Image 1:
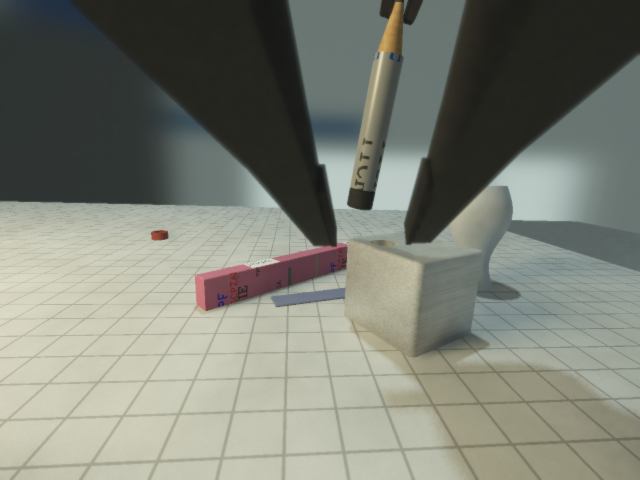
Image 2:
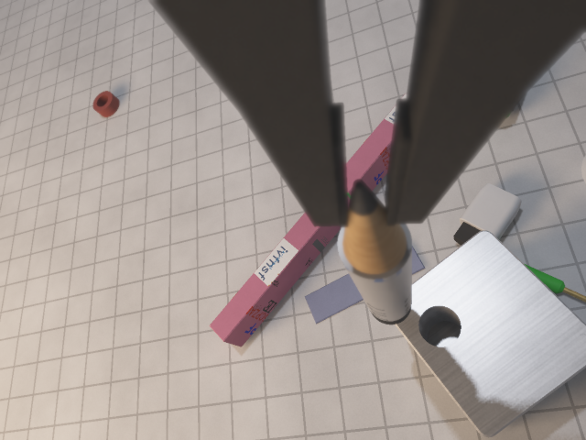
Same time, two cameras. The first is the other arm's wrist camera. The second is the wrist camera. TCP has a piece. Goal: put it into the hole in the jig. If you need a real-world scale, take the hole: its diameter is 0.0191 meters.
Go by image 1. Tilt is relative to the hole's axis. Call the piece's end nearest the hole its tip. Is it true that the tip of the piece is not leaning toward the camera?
Yes

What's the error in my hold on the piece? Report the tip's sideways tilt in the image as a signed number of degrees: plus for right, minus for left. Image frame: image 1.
-8°

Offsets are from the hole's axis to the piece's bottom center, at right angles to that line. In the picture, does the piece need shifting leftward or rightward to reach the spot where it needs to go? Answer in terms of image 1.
It needs shifting rightward.

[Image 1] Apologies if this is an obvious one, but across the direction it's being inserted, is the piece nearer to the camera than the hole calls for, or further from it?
further
